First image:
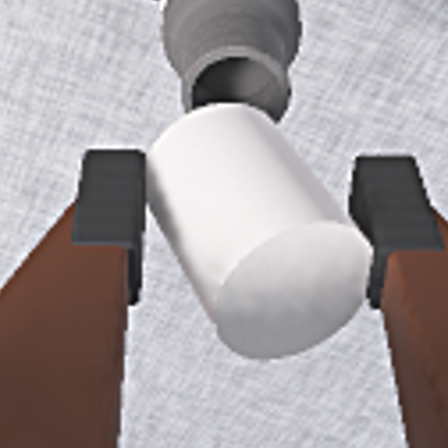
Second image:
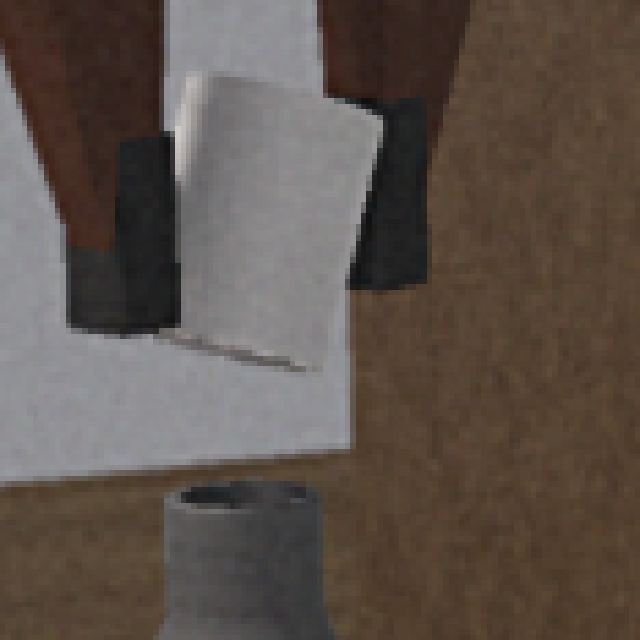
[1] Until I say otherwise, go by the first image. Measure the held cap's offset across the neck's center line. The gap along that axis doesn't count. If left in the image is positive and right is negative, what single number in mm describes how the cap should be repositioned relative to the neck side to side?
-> -3.7 mm
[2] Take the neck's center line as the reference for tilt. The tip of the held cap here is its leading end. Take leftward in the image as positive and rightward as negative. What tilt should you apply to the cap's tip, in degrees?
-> -20°
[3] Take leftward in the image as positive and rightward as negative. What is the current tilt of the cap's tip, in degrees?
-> 20°
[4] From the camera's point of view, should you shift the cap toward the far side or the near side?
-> The near side
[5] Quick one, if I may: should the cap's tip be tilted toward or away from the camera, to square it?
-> Away
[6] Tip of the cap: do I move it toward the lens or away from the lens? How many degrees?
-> Away from the lens, 2°
